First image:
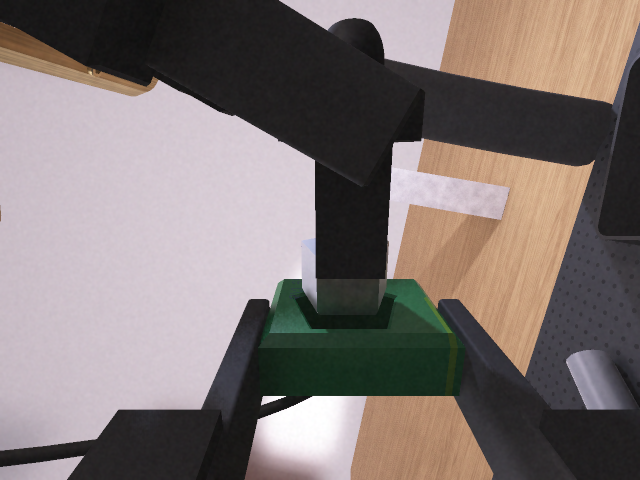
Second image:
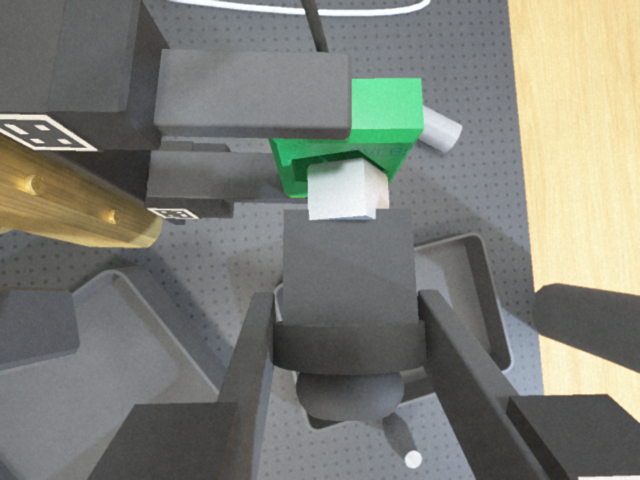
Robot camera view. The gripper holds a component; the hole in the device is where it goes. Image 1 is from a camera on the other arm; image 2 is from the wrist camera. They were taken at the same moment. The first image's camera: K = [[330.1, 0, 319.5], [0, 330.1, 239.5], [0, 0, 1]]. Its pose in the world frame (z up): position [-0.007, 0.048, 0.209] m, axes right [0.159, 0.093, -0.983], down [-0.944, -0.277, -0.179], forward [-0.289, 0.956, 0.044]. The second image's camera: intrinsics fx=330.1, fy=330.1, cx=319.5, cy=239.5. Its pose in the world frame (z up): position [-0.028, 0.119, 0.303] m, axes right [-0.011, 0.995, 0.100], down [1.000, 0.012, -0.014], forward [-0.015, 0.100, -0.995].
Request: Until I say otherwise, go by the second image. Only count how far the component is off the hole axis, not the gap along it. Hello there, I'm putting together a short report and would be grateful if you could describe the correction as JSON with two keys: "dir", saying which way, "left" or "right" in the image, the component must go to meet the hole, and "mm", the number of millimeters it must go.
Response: {"dir": "left", "mm": 3}
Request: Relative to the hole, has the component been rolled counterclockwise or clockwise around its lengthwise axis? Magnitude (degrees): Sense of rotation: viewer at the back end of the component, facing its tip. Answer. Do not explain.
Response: clockwise, 1°
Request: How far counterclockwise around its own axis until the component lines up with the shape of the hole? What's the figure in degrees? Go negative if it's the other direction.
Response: 1
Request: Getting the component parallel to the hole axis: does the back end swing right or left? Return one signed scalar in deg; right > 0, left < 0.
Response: 0
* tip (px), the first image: (344, 297)
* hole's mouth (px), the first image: (345, 303)
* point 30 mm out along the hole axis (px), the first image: (348, 199)
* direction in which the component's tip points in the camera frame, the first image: [0.00, 0.96, 0.27]
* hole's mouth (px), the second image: (334, 172)
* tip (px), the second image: (343, 174)
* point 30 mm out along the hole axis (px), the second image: (337, 270)
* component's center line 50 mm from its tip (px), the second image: (348, 343)
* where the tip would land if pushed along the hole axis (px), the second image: (343, 172)
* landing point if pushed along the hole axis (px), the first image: (344, 299)
